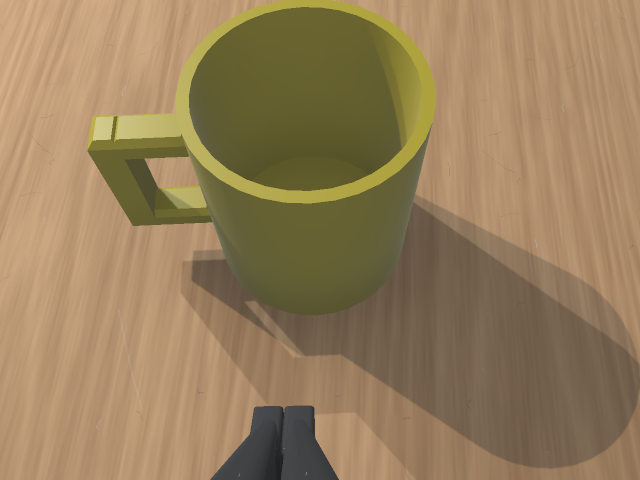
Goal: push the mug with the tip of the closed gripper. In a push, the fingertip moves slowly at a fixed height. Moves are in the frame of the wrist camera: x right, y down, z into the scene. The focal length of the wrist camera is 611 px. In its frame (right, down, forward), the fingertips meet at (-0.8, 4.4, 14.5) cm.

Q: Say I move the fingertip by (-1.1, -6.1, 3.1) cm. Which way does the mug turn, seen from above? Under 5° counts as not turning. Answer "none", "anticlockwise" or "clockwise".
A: clockwise

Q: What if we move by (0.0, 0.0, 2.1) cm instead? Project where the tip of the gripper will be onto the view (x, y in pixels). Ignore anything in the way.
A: (289, 403)

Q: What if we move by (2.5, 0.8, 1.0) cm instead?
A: (386, 445)

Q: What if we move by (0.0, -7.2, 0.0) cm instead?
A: (285, 121)

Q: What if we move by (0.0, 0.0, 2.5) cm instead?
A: (290, 398)

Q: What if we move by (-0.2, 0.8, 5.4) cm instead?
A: (287, 399)

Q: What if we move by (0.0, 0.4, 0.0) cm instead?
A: (284, 443)
